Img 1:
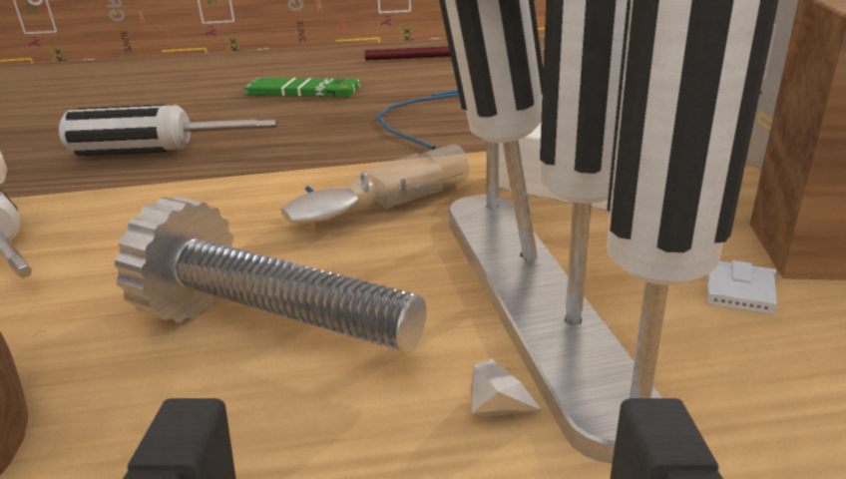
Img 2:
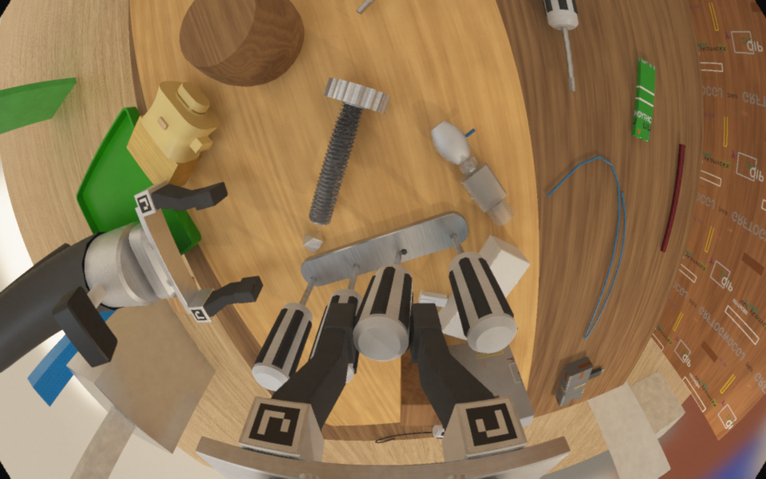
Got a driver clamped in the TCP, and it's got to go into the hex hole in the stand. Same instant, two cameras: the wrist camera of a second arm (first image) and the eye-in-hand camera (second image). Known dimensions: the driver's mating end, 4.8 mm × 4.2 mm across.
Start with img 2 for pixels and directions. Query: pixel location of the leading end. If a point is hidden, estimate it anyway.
(399, 253)
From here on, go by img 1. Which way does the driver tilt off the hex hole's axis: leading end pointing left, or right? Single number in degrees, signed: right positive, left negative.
10
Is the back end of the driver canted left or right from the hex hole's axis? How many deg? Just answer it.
10 degrees left
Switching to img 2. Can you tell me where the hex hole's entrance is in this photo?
(403, 251)
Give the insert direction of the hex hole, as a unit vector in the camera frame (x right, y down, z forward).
[0.05, -0.43, 0.90]
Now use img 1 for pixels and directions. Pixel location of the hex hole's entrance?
(527, 255)
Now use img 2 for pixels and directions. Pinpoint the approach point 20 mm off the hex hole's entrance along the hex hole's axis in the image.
(404, 265)
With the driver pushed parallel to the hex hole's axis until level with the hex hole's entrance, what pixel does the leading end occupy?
(399, 253)
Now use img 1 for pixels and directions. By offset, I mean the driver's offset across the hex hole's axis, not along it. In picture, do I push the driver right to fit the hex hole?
No
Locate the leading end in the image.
(530, 259)
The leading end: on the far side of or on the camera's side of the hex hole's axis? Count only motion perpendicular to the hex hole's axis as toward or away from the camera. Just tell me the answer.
Camera's side
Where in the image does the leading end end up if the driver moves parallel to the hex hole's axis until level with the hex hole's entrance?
(530, 260)
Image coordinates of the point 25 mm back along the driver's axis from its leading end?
(519, 194)
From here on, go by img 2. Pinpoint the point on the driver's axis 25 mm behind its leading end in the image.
(396, 265)
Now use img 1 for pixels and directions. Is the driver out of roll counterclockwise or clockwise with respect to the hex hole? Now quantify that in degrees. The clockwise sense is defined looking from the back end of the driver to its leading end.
Hard to tell from this view: somewhere between 43 degrees clockwise and 11 degrees clockwise. I'd look again from closer, or from another side.
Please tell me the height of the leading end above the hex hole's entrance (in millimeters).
0
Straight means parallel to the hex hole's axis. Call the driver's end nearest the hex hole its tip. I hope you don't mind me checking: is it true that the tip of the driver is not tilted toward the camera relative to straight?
Yes
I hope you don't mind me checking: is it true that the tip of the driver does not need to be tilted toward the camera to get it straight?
No
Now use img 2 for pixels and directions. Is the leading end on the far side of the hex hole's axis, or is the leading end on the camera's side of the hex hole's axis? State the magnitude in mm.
1 mm to the far side
